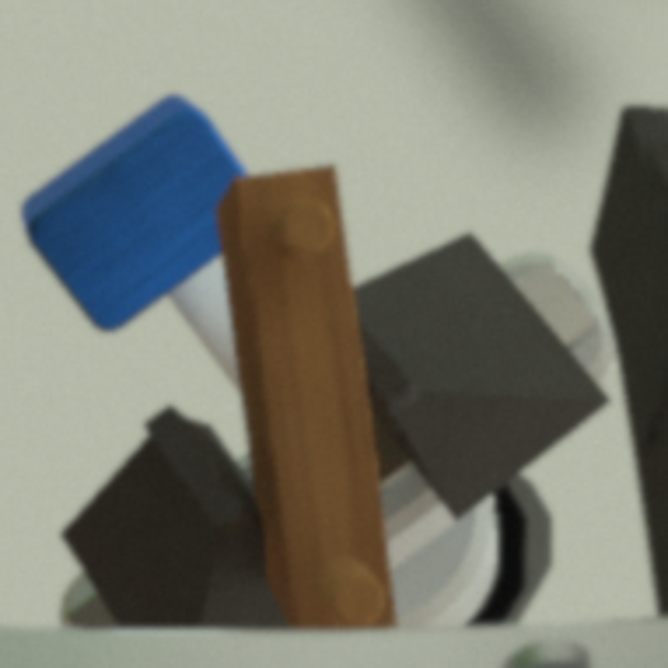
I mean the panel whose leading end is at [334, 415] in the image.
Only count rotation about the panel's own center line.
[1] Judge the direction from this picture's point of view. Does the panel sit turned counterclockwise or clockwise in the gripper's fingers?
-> Clockwise
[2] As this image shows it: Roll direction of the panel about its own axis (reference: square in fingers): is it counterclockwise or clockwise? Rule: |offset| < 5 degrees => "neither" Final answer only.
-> Clockwise
